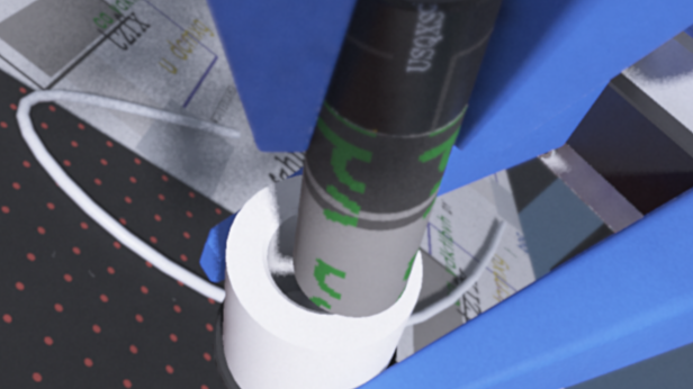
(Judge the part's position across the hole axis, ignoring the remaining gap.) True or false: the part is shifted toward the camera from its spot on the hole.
True
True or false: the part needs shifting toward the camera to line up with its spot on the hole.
False
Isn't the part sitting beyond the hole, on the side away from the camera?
No
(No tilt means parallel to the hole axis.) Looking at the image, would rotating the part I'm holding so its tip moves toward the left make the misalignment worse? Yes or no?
No
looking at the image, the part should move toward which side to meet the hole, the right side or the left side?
the left side
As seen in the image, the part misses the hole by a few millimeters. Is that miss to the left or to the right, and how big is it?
To the right, 3 mm
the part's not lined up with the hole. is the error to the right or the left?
to the right
